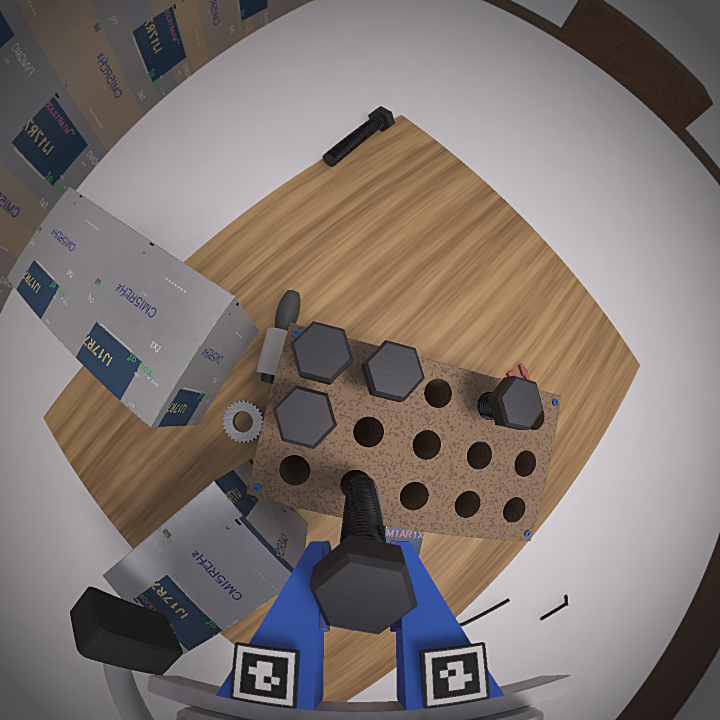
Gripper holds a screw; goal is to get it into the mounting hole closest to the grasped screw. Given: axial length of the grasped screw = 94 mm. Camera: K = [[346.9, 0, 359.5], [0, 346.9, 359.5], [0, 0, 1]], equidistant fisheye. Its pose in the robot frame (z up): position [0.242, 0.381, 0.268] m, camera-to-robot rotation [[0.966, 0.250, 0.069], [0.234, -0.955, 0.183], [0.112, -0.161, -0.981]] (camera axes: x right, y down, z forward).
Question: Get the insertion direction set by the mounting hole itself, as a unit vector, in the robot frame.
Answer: [0.00, 0.00, -1.00]
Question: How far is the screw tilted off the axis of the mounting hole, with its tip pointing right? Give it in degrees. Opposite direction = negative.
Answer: 6
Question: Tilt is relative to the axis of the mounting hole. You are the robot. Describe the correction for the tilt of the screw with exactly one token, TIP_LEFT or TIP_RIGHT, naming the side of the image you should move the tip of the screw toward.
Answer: TIP_LEFT
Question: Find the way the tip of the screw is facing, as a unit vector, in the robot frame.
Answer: [0.08, 0.13, -0.99]
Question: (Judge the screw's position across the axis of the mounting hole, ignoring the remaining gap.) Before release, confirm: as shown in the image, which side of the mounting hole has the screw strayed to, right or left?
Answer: Right
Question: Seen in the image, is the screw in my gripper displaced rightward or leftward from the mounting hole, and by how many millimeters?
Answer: Rightward, 2 mm
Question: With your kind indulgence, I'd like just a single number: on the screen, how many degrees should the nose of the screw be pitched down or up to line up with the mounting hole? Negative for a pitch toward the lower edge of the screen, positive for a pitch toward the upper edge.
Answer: -6°
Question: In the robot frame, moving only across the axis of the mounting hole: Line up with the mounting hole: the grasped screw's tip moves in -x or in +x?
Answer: -x
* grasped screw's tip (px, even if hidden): x=362, y=489
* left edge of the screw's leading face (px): x=347, y=489
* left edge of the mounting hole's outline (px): x=340, y=485
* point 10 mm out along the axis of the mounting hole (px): x=357, y=488
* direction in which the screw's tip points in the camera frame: [0.00, 0.05, 1.00]
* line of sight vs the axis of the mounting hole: 13°
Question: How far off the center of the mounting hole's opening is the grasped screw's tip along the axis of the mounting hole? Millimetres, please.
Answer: Unclear from nearly end-on: roughly 0 to 19 mm. A look from the side would settle it.
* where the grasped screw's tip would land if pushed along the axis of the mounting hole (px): x=359, y=484
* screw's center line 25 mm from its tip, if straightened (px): x=368, y=501
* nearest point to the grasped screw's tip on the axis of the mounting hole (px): x=358, y=489
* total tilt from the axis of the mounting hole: 9°
